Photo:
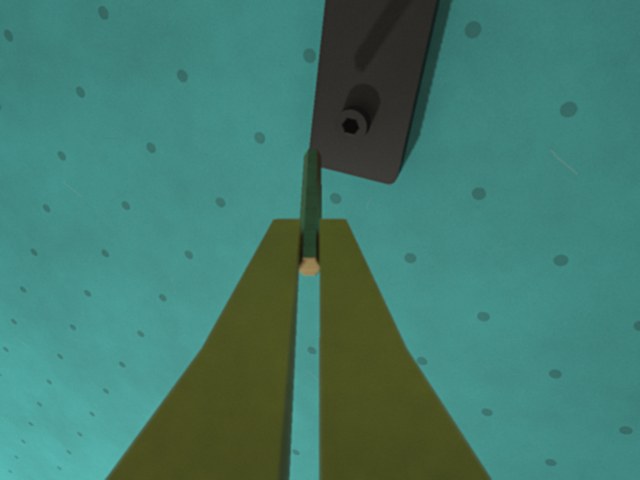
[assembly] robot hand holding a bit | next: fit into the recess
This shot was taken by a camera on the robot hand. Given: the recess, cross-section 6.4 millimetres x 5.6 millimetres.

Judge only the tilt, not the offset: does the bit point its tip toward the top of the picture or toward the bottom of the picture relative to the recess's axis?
Up

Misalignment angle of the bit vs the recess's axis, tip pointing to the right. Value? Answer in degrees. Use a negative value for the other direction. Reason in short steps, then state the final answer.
Tip at (312, 155)
50 mm back along its center line: (310, 236)
If it were straight, that would be at (246, 220)
The difference has a component of 59.7 px to the right
At about 3.59 px/mm, that's 59.7 / 3.59 = 16.6 mm
Its back end leans asin(16.6 / 50) = 19° that way, so its tip points to the left
Final answer: -19

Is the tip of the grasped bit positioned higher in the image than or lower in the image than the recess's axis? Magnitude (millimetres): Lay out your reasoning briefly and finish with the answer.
Tip at (312, 155), recess at (350, 126)
Gap along the axis ≈ 14.2 mm
Pushed straight in, it lands at (325, 142)
Its miss has a component of 18.9 px toward the bottom of the picture
Scale that way ≈ 2.68 px/mm
Offset = 18.9 / 2.68 = 7.1 mm
Final answer: Lower, 7.1 mm

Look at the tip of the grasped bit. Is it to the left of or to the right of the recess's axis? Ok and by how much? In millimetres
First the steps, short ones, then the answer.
Tip at (312, 155), recess at (350, 126)
Gap along the axis ≈ 14.2 mm
Pushed straight in, it lands at (325, 142)
Its miss has a component of 24.3 px to the left
Scale that way ≈ 2.64 px/mm
Offset = 24.3 / 2.64 = 9.2 mm
Final answer: Left, 9.2 mm

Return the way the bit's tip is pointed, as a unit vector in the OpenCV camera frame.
[0.00, -0.57, 0.82]

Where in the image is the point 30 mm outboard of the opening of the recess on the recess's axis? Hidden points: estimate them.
(322, 154)

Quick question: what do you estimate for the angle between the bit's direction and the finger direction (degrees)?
0°

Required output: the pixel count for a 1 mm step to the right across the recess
2.7

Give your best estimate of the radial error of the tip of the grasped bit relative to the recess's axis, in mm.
11.6 mm
